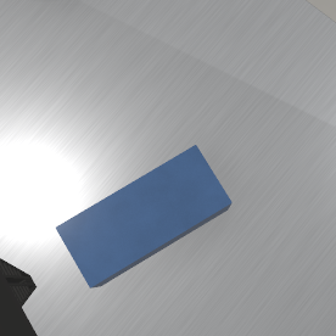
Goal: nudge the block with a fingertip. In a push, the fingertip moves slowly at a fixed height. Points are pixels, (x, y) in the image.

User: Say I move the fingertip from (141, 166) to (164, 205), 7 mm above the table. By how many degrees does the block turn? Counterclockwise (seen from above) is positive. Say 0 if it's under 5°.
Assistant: -25
